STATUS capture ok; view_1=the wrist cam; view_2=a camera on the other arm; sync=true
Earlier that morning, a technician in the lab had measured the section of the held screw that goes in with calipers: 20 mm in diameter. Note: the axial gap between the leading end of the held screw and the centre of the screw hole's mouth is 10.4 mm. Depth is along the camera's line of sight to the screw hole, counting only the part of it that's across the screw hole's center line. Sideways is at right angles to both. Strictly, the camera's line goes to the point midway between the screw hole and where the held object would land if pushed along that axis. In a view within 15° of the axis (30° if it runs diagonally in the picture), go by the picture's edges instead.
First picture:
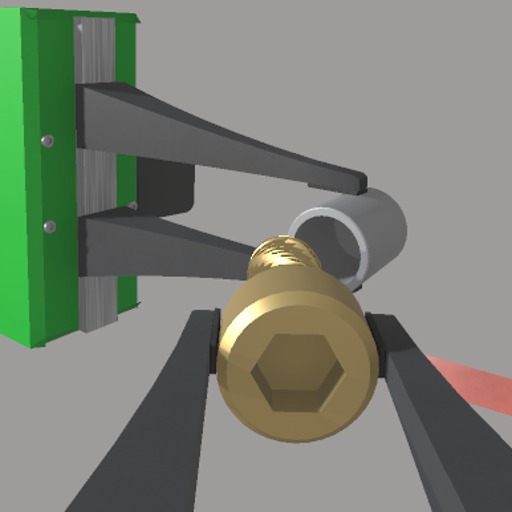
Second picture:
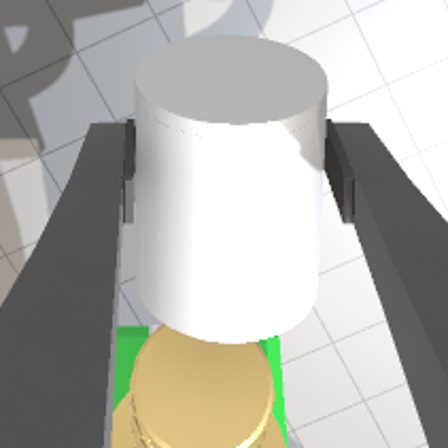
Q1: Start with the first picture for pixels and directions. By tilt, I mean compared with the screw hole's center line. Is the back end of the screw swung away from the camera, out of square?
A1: No
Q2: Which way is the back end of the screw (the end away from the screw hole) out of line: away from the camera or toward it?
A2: Toward it
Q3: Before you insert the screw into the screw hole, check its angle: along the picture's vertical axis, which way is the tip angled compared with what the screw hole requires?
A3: Up
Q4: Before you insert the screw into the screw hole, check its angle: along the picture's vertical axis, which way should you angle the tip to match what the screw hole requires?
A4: Down
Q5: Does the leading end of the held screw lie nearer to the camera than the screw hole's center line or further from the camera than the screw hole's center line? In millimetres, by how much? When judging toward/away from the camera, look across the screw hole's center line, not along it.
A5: further, 8 mm
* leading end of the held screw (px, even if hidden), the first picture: (283, 269)
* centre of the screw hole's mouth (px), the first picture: (325, 252)
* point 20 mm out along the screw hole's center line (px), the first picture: (291, 272)
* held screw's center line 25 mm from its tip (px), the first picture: (288, 306)
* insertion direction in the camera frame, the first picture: [0.52, -0.12, 0.84]
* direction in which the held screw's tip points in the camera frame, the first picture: [0.01, -0.16, 0.99]
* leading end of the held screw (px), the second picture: (202, 382)
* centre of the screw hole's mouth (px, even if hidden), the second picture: (226, 281)
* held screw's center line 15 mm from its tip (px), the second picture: (198, 416)
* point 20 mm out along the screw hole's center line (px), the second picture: (223, 399)
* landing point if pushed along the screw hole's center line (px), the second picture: (203, 317)
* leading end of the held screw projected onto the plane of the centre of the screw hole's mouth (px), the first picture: (301, 259)
